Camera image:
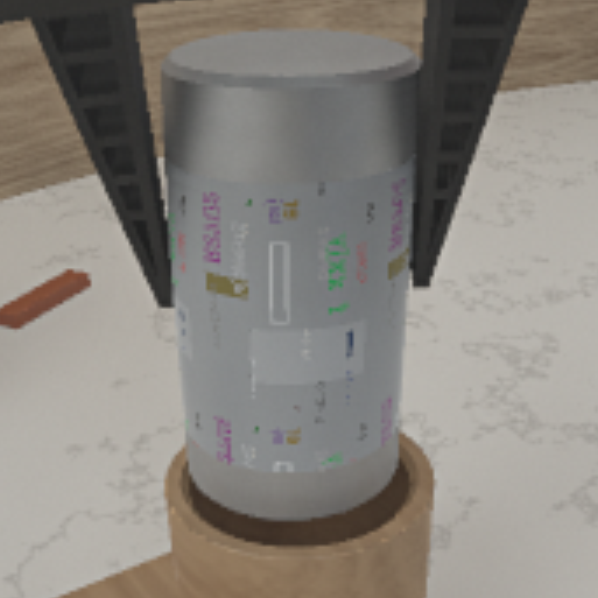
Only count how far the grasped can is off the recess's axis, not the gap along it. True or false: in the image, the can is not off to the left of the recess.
False

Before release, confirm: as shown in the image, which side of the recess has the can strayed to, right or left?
Left

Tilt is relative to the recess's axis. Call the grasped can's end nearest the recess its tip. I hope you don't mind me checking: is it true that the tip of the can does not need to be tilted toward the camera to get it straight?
No

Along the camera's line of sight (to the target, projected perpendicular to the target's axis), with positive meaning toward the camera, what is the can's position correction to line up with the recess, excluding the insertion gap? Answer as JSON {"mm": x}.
{"mm": 4.0}
